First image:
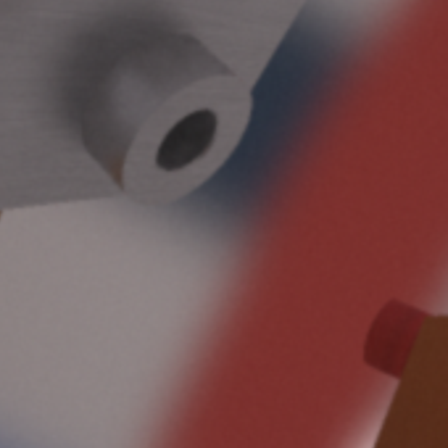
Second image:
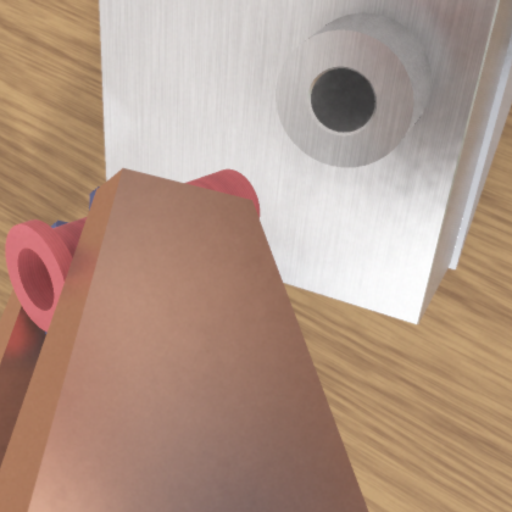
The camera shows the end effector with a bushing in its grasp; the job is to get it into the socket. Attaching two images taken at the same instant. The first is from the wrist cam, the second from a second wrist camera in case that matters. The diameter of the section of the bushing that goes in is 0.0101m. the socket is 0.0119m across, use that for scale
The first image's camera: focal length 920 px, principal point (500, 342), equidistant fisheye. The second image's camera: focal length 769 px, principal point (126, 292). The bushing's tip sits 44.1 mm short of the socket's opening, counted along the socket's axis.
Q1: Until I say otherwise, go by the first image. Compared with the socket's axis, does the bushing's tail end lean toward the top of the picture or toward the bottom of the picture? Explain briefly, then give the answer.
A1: Tip at (382, 332)
10 mm back along its center line: (445, 360)
If it were straight, that would be at (433, 381)
The difference has a component of 22.8 px toward the top of the picture
At about 7.3 px/mm, that's 22.8 / 7.3 = 3.1 mm
Its tail end leans asin(3.1 / 10) = 18° that way, so its tip points toward the bottom of the picture
Final answer: up
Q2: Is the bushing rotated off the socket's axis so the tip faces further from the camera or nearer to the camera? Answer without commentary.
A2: further
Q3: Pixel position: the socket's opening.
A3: (188, 142)
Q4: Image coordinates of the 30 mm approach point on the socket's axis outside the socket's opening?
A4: (314, 266)
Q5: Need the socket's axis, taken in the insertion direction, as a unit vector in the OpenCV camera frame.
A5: [-0.72, -0.67, 0.16]
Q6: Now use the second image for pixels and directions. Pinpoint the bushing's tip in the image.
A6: (233, 204)
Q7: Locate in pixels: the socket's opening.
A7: (341, 101)
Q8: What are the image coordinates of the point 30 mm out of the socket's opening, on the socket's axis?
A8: (273, 166)
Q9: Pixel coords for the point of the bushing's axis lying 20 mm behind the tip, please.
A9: (122, 246)
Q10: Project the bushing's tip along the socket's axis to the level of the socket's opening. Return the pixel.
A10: (341, 101)
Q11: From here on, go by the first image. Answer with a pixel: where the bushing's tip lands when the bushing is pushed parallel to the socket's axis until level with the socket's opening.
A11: (189, 142)
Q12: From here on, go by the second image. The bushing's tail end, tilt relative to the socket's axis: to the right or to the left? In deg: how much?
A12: 19° left
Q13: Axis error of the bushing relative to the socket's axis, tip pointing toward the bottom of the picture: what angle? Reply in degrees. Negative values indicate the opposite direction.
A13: 2
